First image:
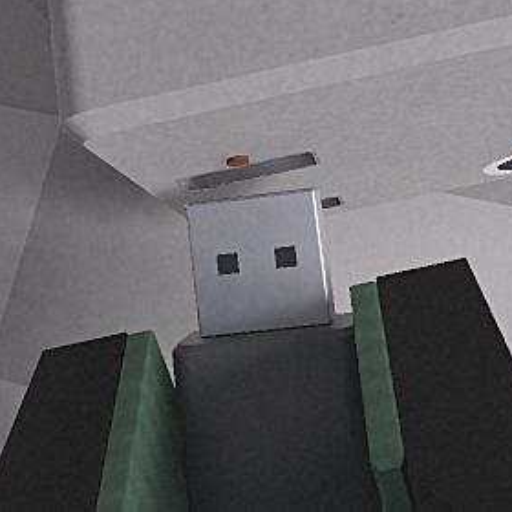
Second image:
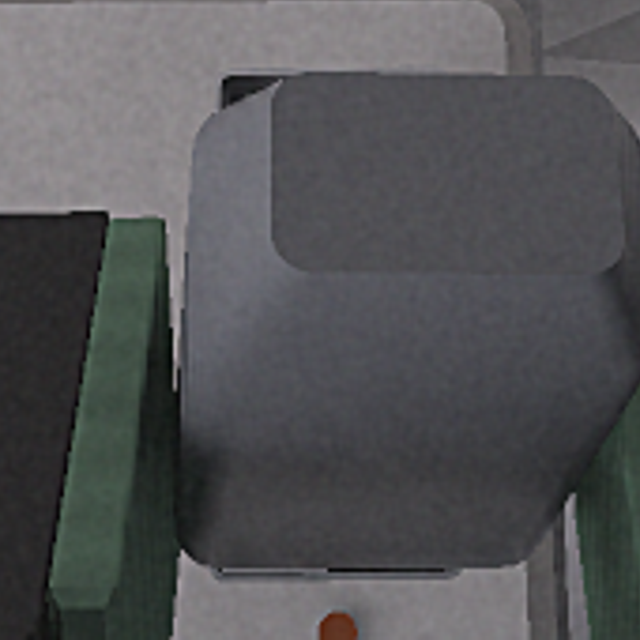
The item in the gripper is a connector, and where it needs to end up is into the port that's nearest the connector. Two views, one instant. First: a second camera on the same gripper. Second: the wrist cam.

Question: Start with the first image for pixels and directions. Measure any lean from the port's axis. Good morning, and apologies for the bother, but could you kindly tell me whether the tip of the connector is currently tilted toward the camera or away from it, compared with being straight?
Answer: Toward

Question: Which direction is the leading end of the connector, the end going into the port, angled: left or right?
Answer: right
